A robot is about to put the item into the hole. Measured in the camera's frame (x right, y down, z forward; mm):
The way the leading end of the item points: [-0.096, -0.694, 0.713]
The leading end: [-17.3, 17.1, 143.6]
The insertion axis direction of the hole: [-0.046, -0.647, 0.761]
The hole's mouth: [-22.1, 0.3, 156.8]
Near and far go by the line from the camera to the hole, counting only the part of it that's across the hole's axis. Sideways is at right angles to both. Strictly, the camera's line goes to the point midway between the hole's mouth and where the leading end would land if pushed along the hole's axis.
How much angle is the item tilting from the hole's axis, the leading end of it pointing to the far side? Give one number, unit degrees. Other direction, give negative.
-3
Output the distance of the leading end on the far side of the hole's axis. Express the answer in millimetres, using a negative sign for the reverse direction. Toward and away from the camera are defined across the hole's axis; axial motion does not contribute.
4
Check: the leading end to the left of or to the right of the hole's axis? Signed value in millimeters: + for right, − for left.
4
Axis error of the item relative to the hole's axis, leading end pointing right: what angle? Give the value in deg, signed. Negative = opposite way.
-3
